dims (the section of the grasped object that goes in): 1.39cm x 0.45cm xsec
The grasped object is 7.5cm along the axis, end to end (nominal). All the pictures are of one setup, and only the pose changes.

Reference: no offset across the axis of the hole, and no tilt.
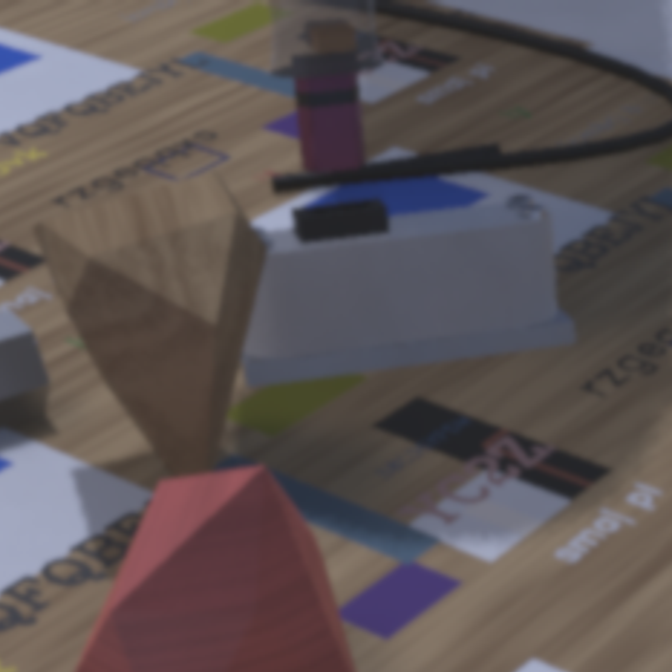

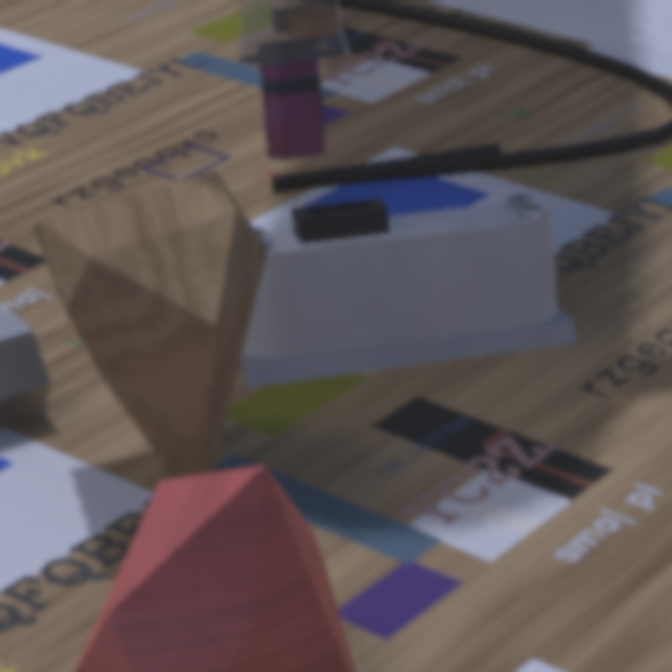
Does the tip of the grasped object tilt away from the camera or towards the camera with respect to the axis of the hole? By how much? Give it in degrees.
0°
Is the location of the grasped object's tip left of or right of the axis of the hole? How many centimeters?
Left, 0.7 cm
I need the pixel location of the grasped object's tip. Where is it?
[300, 155]
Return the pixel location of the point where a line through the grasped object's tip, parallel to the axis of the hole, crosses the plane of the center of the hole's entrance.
[305, 206]
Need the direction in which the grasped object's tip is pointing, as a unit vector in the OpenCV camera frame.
[0.04, 0.90, 0.44]

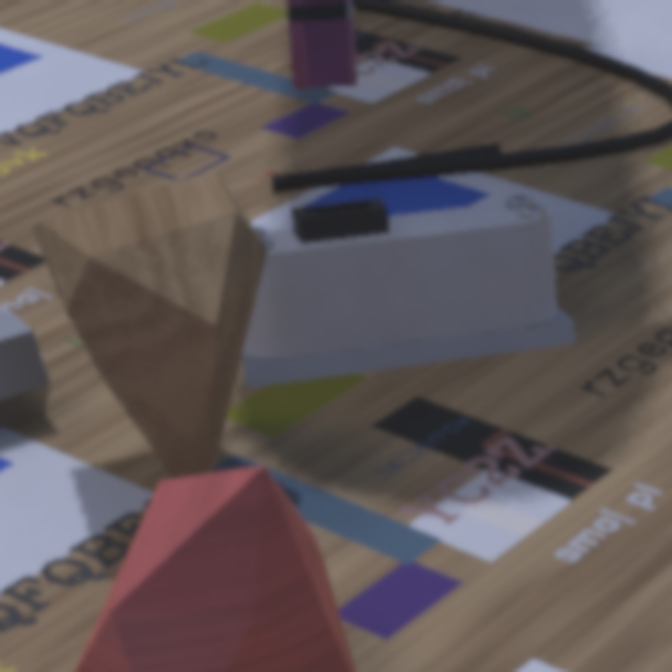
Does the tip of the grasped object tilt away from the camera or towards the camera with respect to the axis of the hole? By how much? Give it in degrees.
Towards, 10°
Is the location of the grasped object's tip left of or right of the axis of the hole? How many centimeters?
0.0 cm
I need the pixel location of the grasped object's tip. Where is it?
[327, 87]
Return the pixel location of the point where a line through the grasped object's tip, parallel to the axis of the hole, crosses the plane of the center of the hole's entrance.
[337, 204]
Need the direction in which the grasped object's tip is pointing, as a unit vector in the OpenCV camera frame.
[0.06, 0.96, 0.29]

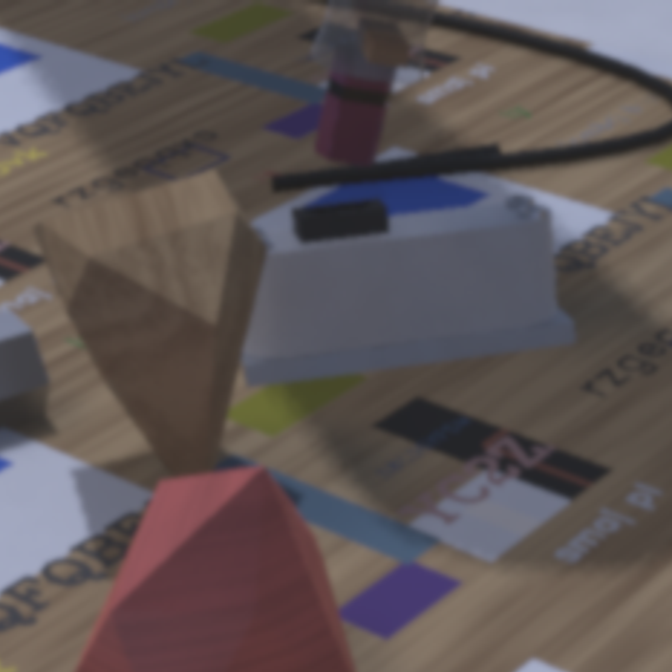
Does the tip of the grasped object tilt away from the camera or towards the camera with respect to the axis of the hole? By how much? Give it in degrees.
Away, 9°
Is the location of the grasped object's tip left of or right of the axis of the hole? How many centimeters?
Right, 0.2 cm
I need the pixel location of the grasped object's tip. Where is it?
[346, 159]
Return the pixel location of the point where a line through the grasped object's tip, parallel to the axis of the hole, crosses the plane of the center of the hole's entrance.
[350, 206]
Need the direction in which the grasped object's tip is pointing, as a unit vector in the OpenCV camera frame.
[-0.24, 0.80, 0.55]
